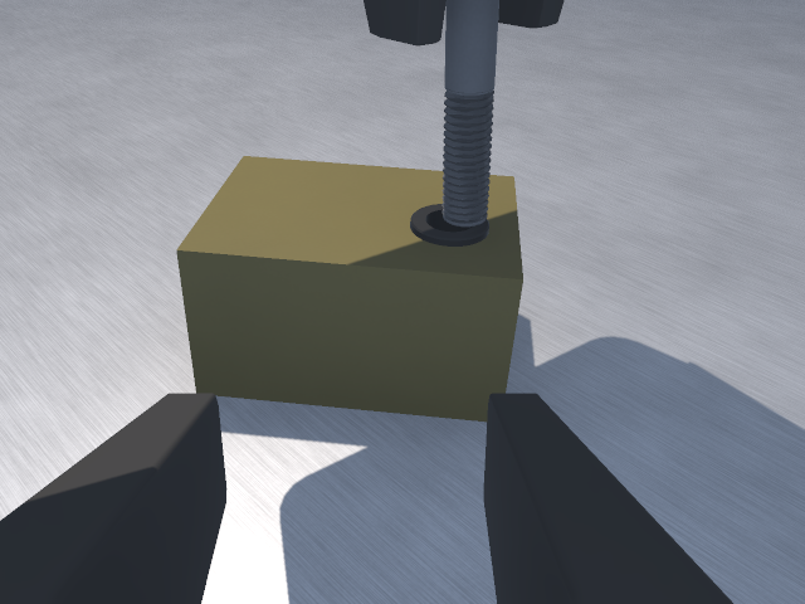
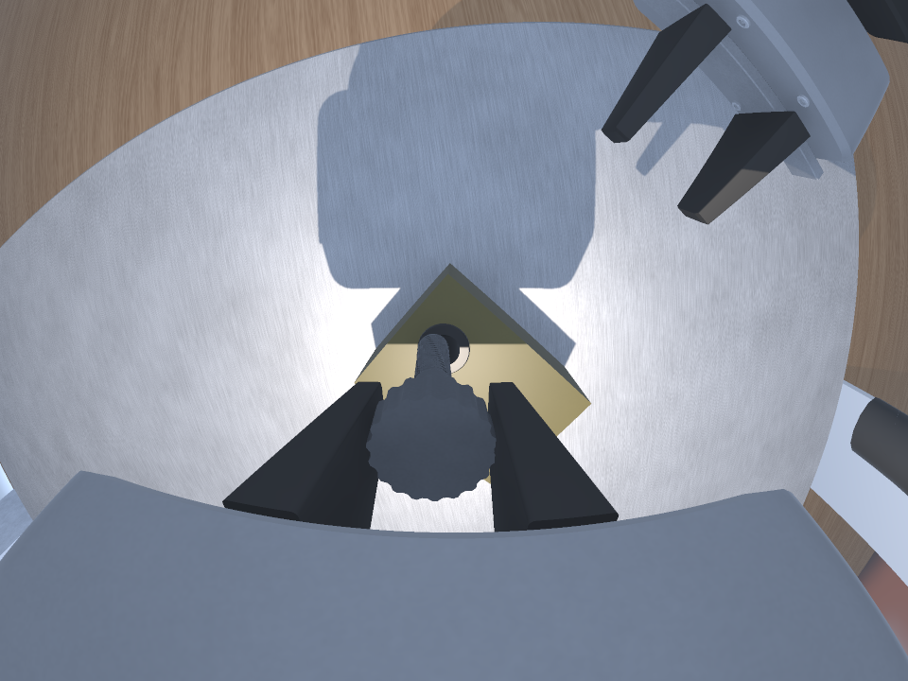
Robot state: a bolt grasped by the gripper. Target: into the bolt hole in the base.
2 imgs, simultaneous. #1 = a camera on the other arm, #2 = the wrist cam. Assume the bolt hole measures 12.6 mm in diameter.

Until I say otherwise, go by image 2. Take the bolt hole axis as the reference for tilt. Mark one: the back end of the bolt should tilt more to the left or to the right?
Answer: left
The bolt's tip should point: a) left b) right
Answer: b
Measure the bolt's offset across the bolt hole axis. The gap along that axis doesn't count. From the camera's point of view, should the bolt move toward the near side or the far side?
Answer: Toward the far side.
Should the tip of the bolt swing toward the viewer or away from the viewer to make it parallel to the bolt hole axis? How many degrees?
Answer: 1° away
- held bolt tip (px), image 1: (464,217)
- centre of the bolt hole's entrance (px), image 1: (450,220)
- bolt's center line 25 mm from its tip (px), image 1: (468,123)
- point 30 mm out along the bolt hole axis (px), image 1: (460,106)
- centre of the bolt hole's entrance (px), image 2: (443,350)
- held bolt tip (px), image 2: (433,347)
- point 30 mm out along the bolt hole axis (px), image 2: (440,381)
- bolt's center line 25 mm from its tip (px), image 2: (432,374)
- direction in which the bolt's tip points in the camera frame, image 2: [-0.05, -0.31, 0.95]
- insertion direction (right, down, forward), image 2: [0.00, -0.28, 0.96]
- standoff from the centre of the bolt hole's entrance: 0.5 mm
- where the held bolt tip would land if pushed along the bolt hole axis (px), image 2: (433,347)
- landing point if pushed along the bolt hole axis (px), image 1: (464,218)
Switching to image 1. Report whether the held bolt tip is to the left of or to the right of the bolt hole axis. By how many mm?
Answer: 3.7 mm right
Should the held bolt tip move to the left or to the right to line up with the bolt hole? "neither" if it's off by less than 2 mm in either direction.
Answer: left
